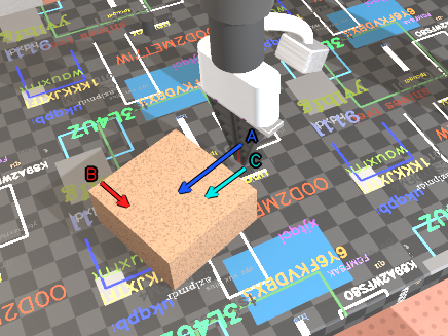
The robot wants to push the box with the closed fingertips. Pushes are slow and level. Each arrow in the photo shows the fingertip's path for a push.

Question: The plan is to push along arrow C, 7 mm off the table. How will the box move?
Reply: It slides along with almost no turn.

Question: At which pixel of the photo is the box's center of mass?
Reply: (175, 205)

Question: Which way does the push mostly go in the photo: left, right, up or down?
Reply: left

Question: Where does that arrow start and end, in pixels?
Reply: From (244, 169) to (207, 196)
